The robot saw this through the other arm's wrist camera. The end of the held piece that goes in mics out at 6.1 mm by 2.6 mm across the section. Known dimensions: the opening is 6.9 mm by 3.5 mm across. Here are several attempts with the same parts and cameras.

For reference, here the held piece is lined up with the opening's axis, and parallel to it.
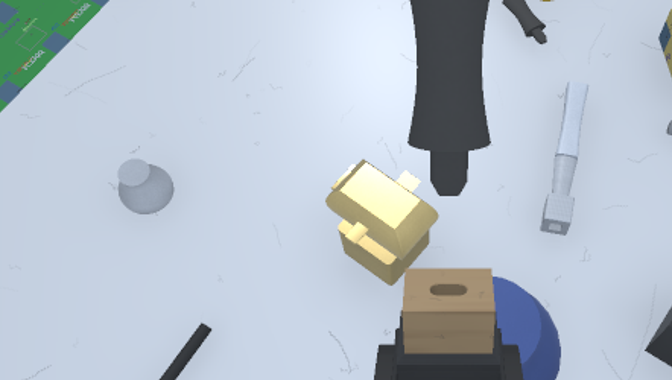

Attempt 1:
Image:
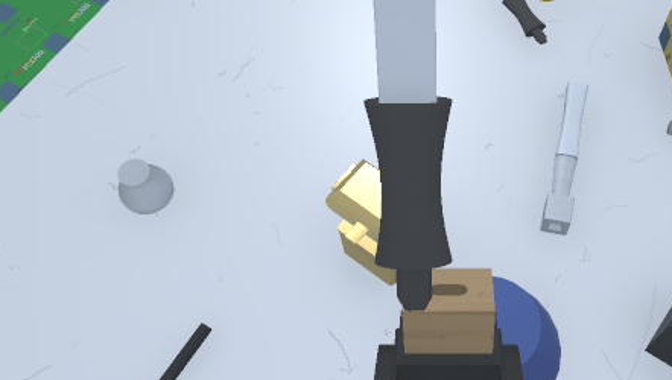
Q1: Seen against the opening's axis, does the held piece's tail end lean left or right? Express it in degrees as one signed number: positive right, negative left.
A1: 0
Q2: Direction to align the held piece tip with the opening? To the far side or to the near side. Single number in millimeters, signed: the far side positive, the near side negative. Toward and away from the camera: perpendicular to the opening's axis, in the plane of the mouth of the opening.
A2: +8.6
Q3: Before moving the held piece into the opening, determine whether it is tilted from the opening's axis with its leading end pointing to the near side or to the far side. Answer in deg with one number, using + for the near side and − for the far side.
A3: +10
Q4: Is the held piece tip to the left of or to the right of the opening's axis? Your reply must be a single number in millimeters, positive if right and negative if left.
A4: -6.1
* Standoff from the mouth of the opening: 2.4 mm

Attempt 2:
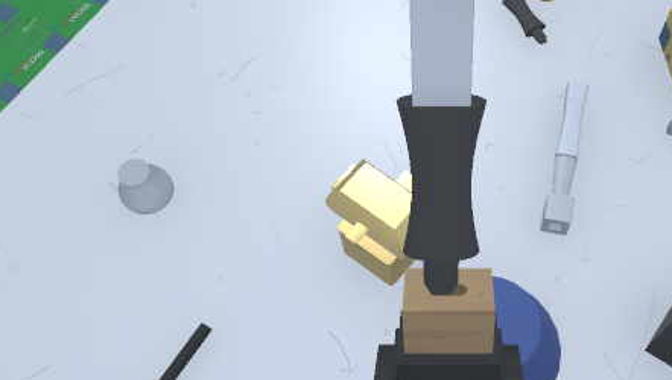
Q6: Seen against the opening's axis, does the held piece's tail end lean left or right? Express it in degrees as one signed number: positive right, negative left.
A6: 0
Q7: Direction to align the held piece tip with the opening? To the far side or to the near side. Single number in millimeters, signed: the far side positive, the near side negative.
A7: +4.4
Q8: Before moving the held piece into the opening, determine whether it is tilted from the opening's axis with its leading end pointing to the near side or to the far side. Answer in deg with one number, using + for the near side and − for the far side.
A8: 0
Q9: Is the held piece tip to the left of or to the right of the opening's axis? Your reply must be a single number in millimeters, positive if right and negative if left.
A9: -1.4
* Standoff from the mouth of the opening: 2.5 mm

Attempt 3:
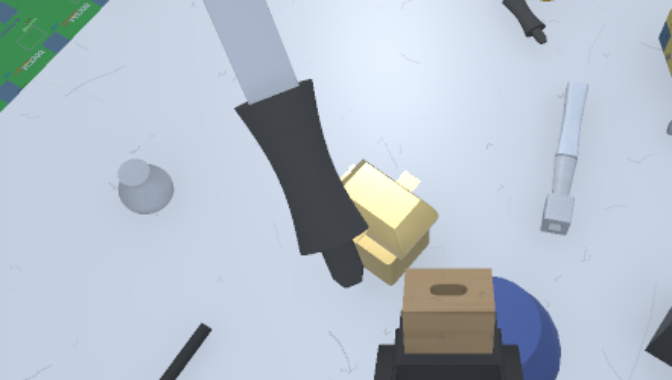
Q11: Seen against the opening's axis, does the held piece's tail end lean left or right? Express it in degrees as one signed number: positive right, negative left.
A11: -16
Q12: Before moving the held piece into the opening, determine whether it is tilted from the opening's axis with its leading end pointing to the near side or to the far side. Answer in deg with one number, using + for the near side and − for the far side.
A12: +11
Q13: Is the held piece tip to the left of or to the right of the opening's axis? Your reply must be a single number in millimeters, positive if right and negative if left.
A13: -17.5
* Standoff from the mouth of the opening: 1.7 mm

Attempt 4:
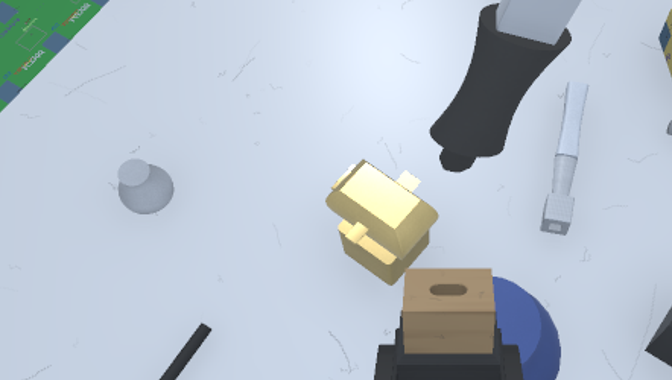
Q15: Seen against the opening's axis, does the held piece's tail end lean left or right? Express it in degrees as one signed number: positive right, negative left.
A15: +16
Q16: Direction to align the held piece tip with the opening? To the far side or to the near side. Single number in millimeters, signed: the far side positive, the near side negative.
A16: -11.0
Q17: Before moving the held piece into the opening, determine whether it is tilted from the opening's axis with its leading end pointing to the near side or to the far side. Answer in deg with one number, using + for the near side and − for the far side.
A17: -30
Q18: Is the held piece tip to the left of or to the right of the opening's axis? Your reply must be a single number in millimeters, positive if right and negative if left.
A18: +0.5
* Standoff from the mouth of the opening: 18.8 mm

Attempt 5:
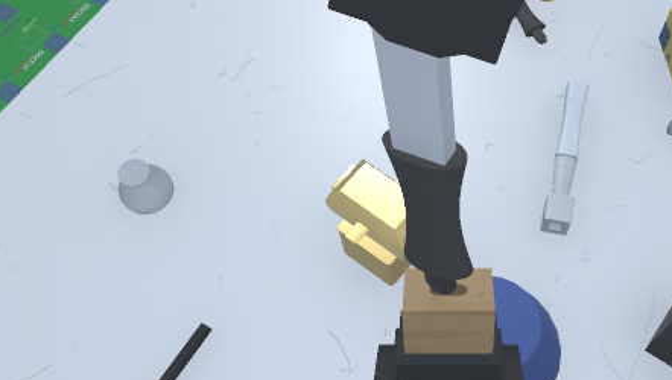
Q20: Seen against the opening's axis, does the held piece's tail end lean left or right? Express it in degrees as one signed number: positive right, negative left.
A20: -4
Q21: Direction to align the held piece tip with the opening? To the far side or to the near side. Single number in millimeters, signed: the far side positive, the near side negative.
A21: +2.1
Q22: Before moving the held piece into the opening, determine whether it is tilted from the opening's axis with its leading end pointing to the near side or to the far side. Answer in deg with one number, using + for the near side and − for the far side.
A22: -19
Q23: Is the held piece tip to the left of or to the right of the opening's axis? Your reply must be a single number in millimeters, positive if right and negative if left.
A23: -1.2
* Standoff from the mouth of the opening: 1.4 mm

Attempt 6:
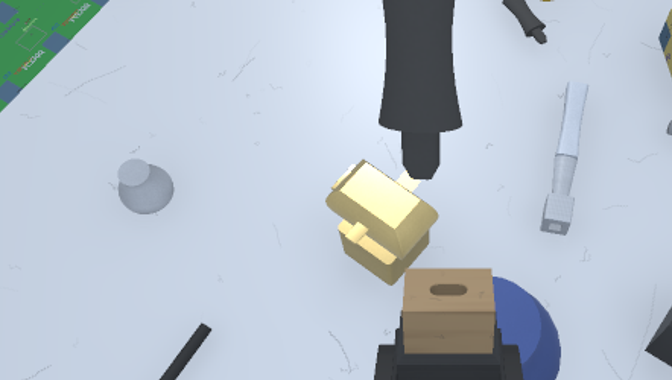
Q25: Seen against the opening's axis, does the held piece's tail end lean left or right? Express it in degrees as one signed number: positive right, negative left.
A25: +1
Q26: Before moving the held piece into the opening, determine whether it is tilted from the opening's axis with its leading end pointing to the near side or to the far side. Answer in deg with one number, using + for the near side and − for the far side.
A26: 0
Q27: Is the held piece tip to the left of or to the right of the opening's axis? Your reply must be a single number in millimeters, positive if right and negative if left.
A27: -4.5
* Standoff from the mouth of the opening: 22.8 mm

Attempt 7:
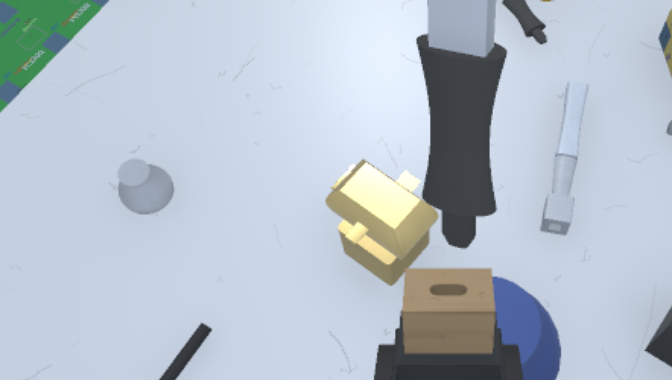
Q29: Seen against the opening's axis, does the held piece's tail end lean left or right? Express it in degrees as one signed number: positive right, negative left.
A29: 0
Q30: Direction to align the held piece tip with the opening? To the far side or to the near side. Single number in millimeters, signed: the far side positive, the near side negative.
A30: +0.7
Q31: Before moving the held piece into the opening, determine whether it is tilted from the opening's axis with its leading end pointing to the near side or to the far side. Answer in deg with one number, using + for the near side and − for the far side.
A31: -7
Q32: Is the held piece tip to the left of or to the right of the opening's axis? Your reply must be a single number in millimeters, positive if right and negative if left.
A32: +1.7
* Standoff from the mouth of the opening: 10.4 mm
